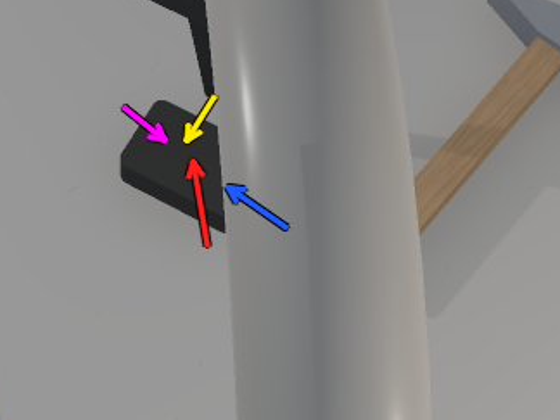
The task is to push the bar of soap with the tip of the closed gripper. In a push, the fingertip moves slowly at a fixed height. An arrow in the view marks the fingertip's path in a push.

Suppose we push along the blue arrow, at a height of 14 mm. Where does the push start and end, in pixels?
From [286, 227] to [228, 187]

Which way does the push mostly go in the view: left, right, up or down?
left

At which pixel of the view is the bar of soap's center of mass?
[193, 166]

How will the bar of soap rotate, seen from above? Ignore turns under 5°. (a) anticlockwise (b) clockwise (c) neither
c
